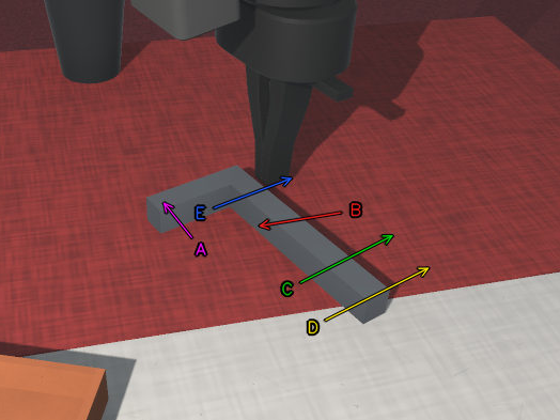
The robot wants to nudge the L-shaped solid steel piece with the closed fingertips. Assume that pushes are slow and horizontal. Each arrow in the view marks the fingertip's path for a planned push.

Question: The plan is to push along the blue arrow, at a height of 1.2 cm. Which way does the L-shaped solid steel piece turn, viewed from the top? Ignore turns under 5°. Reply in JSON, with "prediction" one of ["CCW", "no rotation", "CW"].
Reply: {"prediction": "CW"}
